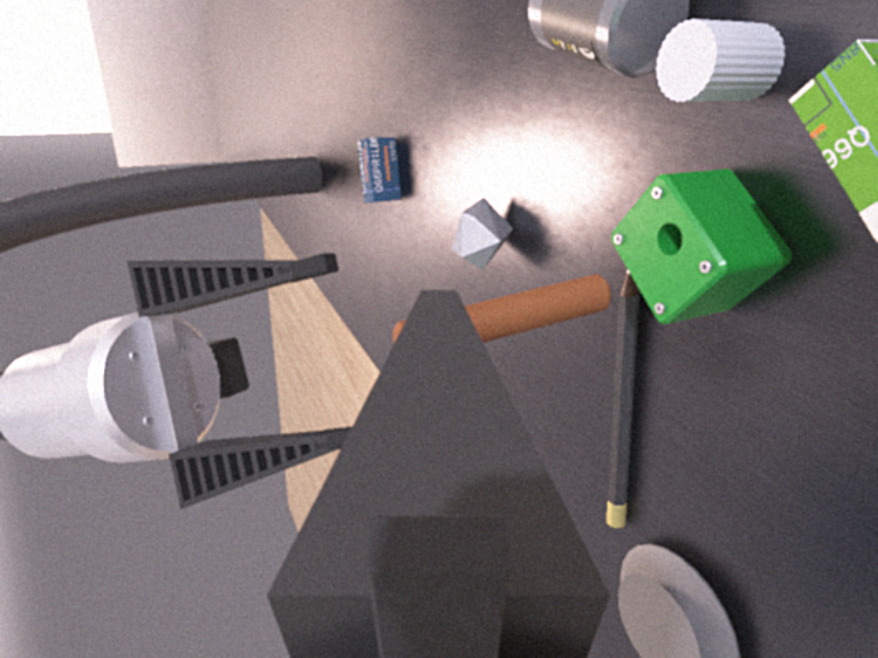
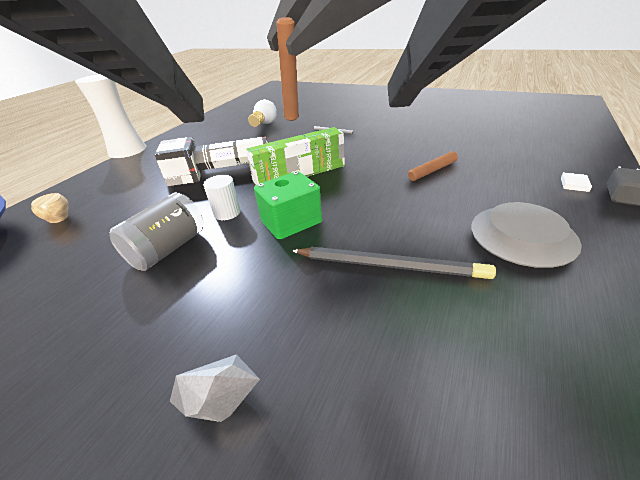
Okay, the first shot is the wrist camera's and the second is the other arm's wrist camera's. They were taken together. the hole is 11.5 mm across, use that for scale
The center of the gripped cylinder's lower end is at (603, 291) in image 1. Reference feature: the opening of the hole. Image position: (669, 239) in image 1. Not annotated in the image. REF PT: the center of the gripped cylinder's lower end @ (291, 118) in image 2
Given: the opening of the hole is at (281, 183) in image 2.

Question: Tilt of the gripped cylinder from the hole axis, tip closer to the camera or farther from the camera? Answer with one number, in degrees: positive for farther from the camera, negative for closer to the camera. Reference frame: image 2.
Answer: 8
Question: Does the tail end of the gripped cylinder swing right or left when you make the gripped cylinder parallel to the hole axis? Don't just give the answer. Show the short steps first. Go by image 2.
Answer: Tip at (291, 118)
50 mm back along its center line: (286, 43)
If it were straight, that would be at (282, 41)
The difference has a component of 4.0 px right
At about 1.54 px/mm, that's 4.0 / 1.54 = 2.6 mm
Its tail end leans asin(2.6 / 50) = 3° that way, so its tip points left
Answer: Left
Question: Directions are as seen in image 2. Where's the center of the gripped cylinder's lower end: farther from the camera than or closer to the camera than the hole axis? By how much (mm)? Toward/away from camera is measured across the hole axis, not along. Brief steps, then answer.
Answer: Image 2: tip at (291, 118), hole at (281, 183)
Image 1: tip at (603, 291), hole at (669, 239)
Let g be the gap along the axis, d the offset away from image 2's camera, and s the offset to the right in image 2
s ≈ 14.4 mm
In image 2 it looks 46.3 mm out along the axis: 0.88 g + 0.47 d - 0.01 s = 46.3
In image 1 it looks 19.5 mm out along the axis: 0.69 g - 0.72 d - 0.1 s = 19.5
Solving: g = 45.2 mm, d = 14.2 mm
Answer: Farther, 14.2 mm
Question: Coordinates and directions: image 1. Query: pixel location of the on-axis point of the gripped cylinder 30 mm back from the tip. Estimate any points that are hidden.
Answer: (511, 314)
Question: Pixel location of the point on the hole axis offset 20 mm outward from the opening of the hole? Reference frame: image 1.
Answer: (625, 245)
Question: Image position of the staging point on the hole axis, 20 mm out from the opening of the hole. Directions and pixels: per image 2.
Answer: (278, 159)
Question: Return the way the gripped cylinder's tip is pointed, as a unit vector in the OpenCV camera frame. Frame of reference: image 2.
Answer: [0.00, 0.70, 0.72]
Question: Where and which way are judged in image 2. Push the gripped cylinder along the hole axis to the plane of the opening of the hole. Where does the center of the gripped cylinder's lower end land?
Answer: (298, 172)
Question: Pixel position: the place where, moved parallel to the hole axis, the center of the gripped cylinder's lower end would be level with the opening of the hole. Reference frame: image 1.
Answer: (712, 271)
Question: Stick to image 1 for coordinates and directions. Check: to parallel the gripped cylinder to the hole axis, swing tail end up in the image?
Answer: Yes
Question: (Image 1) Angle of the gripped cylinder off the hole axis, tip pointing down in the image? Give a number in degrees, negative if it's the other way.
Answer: -4
